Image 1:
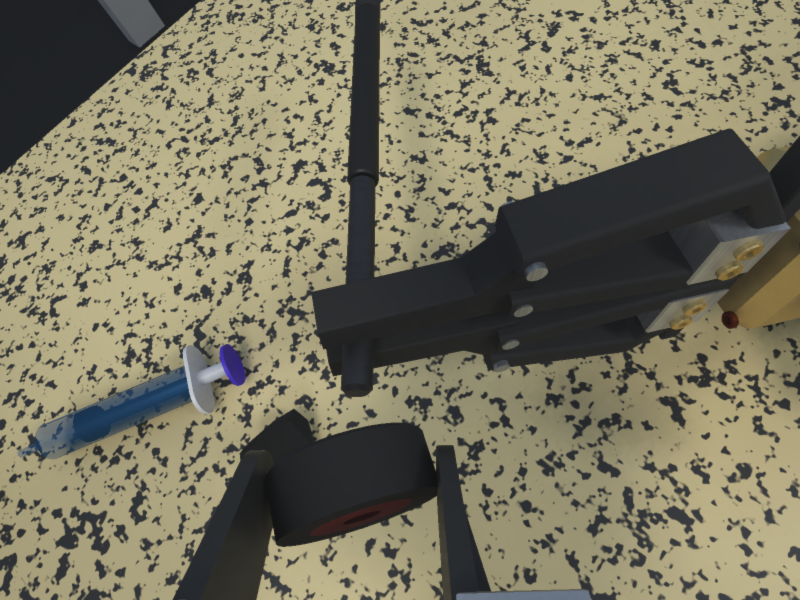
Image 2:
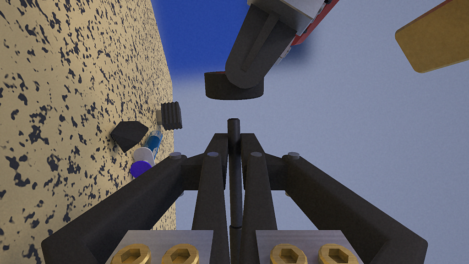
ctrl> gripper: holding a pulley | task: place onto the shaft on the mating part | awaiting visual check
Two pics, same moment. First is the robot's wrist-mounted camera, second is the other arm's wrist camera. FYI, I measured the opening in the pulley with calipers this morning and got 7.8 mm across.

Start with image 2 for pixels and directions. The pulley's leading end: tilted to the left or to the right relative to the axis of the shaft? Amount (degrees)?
0°
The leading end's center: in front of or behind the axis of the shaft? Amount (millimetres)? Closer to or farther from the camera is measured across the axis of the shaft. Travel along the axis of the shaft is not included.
1.7 mm behind
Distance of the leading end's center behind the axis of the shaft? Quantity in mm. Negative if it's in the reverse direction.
+1.7
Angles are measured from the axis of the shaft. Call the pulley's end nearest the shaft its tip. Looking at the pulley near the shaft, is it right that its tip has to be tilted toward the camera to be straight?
Yes
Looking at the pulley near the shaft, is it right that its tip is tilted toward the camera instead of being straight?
No
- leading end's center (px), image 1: [346, 453]
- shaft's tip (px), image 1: [356, 393]
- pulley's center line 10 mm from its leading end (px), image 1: [358, 502]
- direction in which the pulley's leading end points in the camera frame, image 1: [-0.30, -0.82, 0.48]
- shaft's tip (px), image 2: [233, 118]
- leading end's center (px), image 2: [234, 95]
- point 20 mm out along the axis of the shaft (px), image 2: [232, 83]
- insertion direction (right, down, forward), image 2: [0.03, 1.00, 0.05]
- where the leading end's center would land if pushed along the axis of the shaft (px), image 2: [235, 118]
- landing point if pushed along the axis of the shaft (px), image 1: [348, 392]
